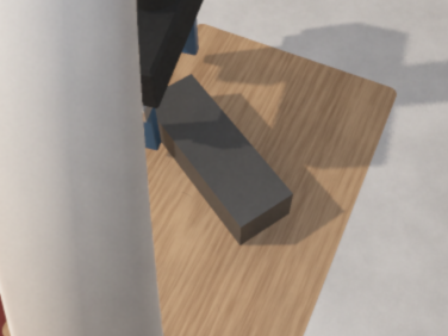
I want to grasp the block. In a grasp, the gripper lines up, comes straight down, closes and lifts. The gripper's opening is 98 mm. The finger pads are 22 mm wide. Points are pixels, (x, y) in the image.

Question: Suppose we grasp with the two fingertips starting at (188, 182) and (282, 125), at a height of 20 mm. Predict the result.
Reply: It's held firmly, and lifts cleanly.
